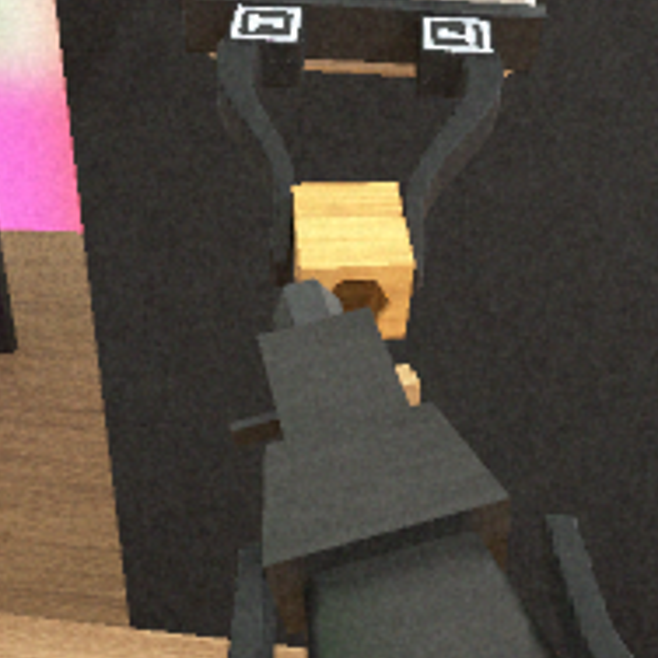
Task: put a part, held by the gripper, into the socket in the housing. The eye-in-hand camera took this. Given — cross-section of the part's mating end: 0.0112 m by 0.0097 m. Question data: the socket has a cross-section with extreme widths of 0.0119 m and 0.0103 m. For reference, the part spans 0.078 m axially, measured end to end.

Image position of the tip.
x=303, y=301
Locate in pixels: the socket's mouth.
x=355, y=304
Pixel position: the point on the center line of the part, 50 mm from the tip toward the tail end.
x=387, y=552
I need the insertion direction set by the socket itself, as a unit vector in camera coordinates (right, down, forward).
[-0.09, -0.79, 0.60]
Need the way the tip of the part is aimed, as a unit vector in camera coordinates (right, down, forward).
[-0.24, -0.74, 0.63]
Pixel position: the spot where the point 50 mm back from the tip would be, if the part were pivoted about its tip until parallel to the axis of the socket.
x=329, y=573
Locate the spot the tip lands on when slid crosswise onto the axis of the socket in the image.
x=356, y=316
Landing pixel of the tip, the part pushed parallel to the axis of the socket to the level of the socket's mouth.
x=302, y=289
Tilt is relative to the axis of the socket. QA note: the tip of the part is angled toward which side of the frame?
Left
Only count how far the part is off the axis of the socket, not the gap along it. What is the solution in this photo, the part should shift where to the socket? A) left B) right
B
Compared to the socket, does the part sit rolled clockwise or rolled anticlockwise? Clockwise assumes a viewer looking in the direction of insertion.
Anticlockwise
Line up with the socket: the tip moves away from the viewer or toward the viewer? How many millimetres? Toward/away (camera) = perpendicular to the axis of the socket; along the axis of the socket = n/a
Away, 5 mm
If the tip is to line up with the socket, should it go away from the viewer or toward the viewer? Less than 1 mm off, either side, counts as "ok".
Away
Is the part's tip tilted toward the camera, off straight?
No.
